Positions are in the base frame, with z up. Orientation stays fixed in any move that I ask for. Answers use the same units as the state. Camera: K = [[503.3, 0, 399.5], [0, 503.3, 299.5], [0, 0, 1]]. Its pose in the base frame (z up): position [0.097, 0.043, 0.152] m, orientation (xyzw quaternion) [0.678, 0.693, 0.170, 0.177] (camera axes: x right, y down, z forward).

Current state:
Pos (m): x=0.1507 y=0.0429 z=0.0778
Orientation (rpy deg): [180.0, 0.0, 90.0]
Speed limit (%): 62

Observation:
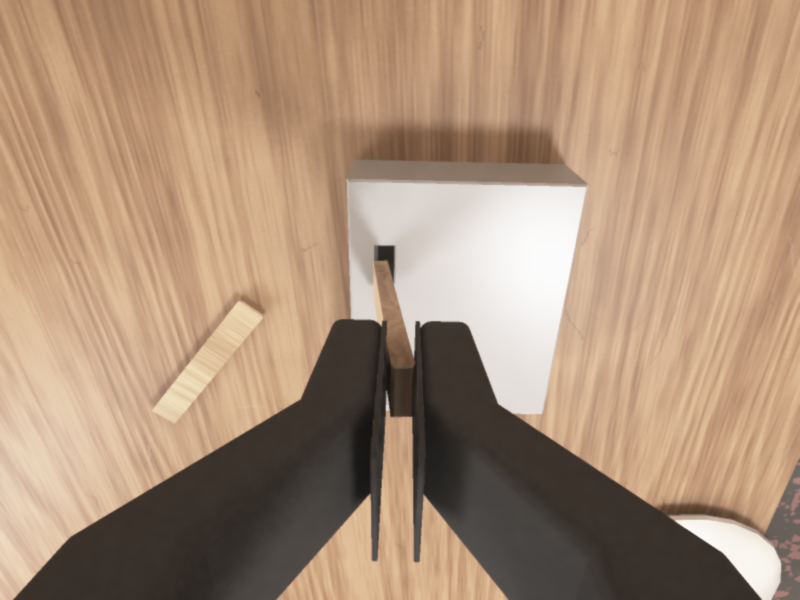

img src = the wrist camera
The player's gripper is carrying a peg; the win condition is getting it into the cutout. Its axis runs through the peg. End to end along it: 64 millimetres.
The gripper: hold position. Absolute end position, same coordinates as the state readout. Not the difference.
x=0.1507 y=0.0429 z=0.0778
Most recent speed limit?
62%
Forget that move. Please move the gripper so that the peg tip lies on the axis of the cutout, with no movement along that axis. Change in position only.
x=-0.0031 y=0.0012 z=0.0000
